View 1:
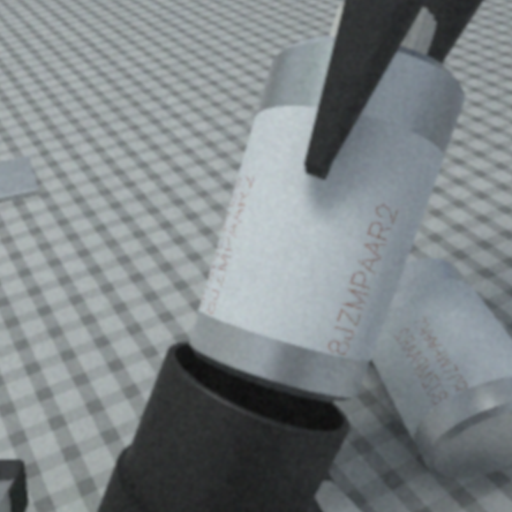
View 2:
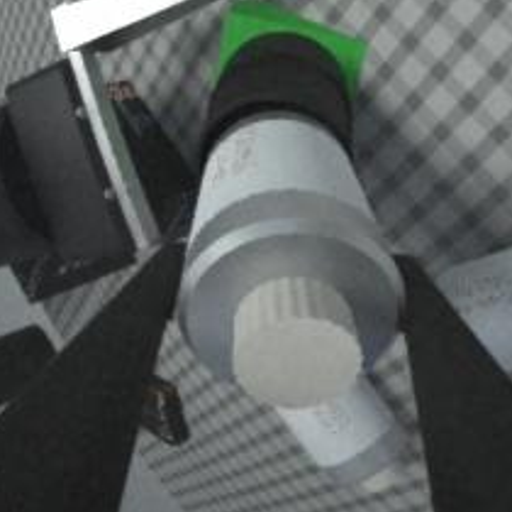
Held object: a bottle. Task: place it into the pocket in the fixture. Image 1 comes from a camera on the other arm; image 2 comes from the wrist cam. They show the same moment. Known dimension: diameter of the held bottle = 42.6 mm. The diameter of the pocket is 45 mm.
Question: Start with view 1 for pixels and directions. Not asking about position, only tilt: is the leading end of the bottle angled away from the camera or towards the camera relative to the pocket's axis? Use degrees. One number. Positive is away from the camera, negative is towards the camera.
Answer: -6

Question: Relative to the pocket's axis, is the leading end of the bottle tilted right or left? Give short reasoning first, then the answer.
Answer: Leading end at (269, 373)
50 mm back along its center line: (335, 170)
If it were straight, that would be at (360, 174)
The difference has a component of 24.8 px left
At about 4.49 px/mm, that's 24.8 / 4.49 = 5.5 mm
Its back end leans asin(5.5 / 50) = 6° that way, so its leading end points right
Answer: right

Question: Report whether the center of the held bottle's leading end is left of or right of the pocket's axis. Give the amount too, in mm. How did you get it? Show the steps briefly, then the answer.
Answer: Leading end at (269, 373), pocket at (258, 383)
Gap along the axis ≈ 3.0 mm
Pushed straight in, it lands at (264, 384)
Its miss has a component of 5.6 px right
Scale that way ≈ 4.05 px/mm
Offset = 5.6 / 4.05 = 1.4 mm
Answer: right, 1.4 mm

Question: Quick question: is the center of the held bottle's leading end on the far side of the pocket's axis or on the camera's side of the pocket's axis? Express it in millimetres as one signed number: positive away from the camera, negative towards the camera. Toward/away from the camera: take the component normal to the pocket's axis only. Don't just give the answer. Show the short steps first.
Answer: View 1: leading end at (269, 373), pocket at (258, 383)
View 2: leading end at (277, 178), pocket at (273, 169)
Let g be the gap along the axis, d the offset away from view 1's camera, and s the offset to the right in view 1
s ≈ 1.4 mm
In view 1 it looks 3.3 mm out along the axis: 0.96 g + 0.27 d = 3.3
In view 2 it looks 1.7 mm across the axis (right is positive): 0.98 d + 0.22 s = 1.7
Solving: g = 3.0 mm, d = 1.4 mm
Answer: 1.4
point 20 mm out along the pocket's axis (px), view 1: (292, 309)
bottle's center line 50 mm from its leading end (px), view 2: (286, 266)
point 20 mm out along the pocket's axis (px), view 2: (268, 204)
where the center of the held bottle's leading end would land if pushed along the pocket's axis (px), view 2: (278, 173)

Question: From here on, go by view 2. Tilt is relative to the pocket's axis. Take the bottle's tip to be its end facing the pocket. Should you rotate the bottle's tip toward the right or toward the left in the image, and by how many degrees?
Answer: Toward the right, 4°

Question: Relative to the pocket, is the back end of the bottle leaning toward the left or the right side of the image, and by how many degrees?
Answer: Toward the right side, 4 degrees
